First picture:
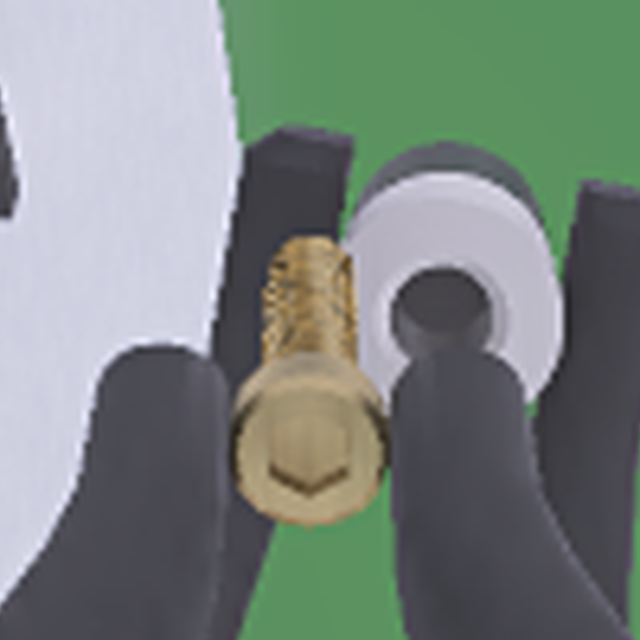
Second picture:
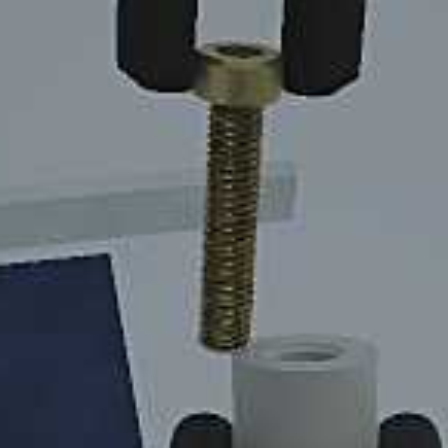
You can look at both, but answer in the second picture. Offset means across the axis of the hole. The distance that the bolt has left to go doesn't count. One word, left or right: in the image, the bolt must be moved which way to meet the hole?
right

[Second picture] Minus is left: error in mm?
-9 mm

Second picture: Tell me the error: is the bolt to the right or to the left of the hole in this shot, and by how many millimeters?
To the left, 9 millimeters

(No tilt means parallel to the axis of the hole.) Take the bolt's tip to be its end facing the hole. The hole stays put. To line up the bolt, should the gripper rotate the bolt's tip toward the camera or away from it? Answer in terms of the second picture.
Rotate the tip 11° toward the camera.

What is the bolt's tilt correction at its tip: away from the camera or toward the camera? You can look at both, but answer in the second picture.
The tip needs 11° toward the camera.

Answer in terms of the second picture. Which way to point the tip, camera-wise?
Toward the camera.

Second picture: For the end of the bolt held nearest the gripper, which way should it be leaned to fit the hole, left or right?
left

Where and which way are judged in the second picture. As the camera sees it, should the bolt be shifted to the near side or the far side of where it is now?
the near side

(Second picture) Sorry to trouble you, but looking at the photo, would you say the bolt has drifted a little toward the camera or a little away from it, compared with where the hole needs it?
away
